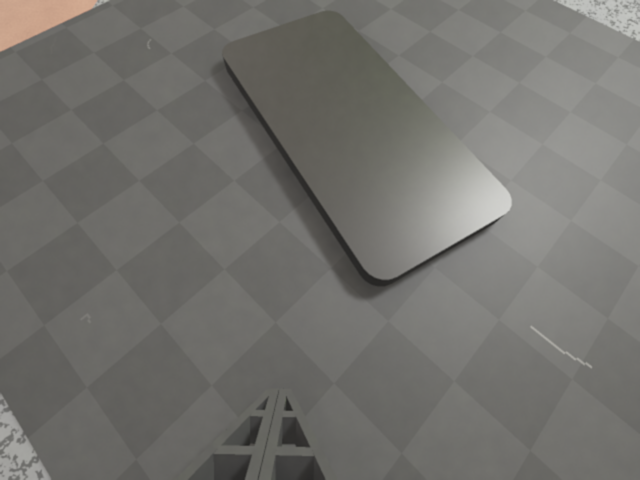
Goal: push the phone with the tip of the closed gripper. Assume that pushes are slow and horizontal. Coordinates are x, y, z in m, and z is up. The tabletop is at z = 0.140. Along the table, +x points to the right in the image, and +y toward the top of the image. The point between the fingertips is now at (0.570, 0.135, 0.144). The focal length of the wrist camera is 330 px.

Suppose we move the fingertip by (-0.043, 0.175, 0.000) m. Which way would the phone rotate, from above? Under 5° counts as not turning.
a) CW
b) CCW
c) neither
c

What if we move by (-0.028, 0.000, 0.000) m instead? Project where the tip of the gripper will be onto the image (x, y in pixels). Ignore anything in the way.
(185, 396)

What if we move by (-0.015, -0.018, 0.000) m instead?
(221, 465)
